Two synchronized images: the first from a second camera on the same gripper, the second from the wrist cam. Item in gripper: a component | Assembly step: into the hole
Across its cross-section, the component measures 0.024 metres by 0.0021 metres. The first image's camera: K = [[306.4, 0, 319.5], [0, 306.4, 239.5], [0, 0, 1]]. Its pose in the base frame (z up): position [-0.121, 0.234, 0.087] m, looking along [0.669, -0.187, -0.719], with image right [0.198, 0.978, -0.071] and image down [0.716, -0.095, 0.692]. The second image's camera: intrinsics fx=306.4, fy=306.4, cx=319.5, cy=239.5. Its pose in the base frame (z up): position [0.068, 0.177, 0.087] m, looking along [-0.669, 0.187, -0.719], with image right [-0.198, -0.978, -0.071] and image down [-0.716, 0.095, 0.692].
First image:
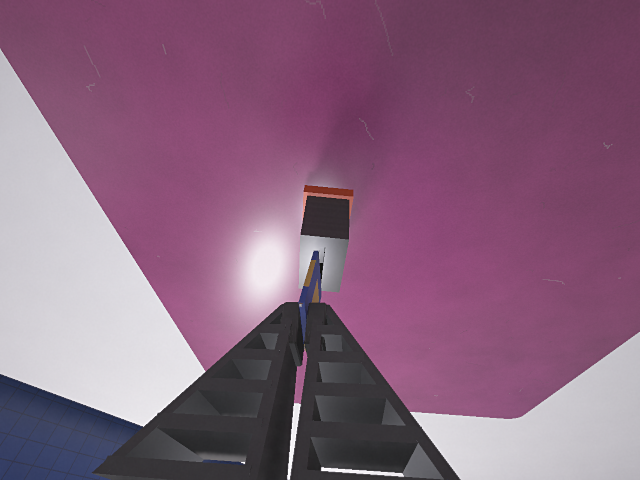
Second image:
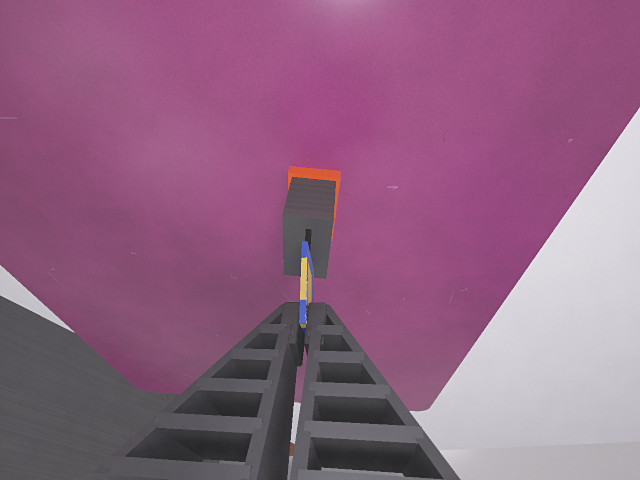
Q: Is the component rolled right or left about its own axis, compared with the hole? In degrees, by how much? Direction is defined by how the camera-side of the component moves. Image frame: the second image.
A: 8° left
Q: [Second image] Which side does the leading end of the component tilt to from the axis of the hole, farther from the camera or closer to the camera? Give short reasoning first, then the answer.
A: If it were straight, the component would be seen about 47° from end-on
It's seen about 60° from end-on
Its tail end leans 60 - 47 = 13° farther from the camera, so its leading end points closer to the camera
Answer: Closer
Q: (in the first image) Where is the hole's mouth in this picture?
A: (320, 266)
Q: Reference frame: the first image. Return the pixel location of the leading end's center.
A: (317, 273)
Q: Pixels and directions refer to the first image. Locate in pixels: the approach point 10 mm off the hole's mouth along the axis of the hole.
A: (318, 284)
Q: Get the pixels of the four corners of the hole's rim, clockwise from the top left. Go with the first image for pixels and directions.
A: (319, 246), (325, 247), (321, 283), (316, 282)
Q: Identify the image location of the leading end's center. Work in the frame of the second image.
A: (308, 256)
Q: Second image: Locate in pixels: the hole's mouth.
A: (307, 250)
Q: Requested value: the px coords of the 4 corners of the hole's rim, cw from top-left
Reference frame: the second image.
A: (305, 228), (311, 229), (309, 269), (303, 268)
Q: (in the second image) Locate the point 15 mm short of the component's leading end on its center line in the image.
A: (307, 290)
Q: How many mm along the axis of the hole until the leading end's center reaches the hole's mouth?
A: 4.0 mm
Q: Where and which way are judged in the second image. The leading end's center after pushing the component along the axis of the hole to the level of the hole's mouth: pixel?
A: (309, 249)
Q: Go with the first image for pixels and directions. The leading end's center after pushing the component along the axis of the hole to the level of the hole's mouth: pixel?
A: (318, 266)
